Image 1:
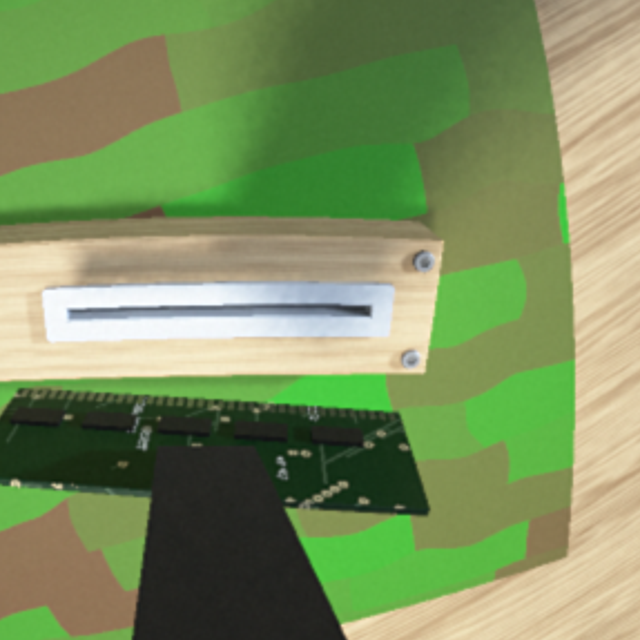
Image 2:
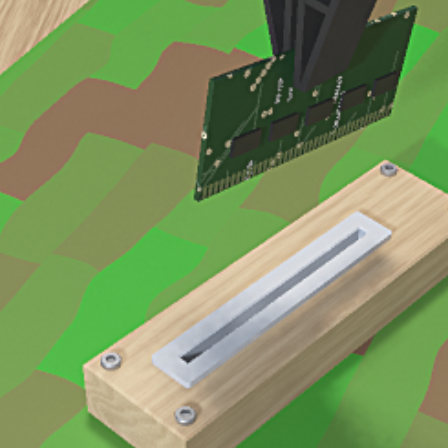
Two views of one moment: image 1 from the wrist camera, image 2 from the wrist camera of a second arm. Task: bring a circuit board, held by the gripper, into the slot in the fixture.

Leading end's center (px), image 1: (206, 401)
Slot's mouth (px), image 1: (221, 311)
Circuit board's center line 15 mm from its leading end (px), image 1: (199, 440)
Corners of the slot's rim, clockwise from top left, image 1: (67, 309), (371, 306), (369, 317), (68, 321)
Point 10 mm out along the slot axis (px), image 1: (224, 326)
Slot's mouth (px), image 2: (279, 290)
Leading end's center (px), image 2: (299, 154)
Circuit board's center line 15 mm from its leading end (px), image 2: (309, 104)
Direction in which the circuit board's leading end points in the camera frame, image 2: [-0.18, 0.69, 0.70]
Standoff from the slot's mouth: 44 mm
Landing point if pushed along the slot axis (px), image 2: (289, 278)
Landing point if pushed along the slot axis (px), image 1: (198, 316)

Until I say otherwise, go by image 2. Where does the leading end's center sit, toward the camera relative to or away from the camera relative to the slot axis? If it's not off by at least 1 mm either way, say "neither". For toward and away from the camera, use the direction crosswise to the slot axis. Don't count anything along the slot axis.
Away

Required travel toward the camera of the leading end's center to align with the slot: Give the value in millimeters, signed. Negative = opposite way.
+6

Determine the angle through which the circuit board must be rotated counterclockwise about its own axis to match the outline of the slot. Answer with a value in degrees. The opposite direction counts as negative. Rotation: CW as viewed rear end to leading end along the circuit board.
+1

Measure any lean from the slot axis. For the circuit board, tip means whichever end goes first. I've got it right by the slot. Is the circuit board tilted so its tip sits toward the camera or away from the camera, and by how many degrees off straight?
Tip toward the camera, 5°

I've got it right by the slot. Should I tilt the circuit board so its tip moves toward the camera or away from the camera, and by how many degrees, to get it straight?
Tip away from the camera, 5°

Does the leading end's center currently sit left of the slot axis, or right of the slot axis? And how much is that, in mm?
Right, 3 mm

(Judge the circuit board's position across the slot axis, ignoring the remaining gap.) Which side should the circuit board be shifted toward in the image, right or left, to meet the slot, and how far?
Left, 3 mm

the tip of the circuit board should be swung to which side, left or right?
right

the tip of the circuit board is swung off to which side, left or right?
left
